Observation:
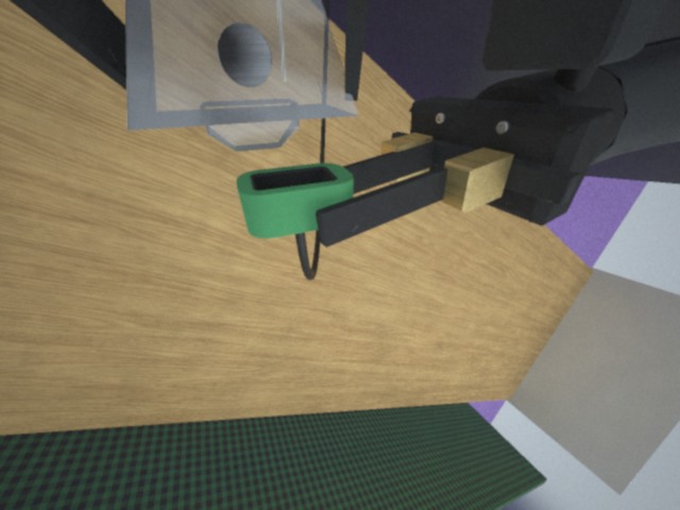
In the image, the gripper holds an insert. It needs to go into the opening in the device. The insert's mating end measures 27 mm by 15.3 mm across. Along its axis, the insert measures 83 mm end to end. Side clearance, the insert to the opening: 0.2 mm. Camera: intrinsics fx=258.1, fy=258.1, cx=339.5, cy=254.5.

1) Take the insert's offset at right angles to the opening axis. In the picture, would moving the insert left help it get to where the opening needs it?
No
